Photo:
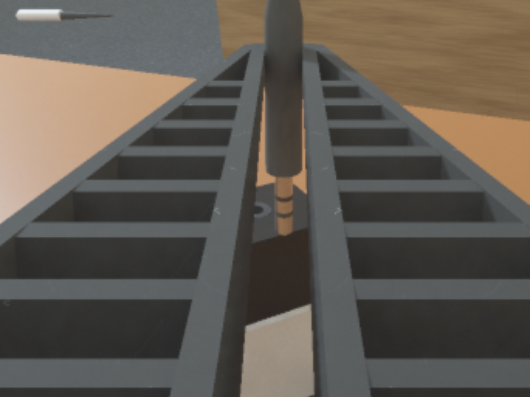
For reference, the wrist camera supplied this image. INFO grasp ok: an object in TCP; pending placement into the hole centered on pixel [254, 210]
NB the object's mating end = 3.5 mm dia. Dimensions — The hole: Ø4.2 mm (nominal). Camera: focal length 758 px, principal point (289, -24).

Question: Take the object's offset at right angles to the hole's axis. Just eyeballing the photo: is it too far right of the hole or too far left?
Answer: It's too far right.

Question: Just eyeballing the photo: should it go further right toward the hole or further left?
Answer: It should go further left.

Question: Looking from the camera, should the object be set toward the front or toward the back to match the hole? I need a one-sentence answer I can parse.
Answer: It should be set toward the back.

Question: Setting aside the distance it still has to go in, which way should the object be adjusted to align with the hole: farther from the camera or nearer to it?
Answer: Farther

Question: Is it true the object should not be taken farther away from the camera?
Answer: No

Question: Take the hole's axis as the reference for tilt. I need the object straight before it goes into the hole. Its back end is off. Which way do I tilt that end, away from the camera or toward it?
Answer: Away from the camera.
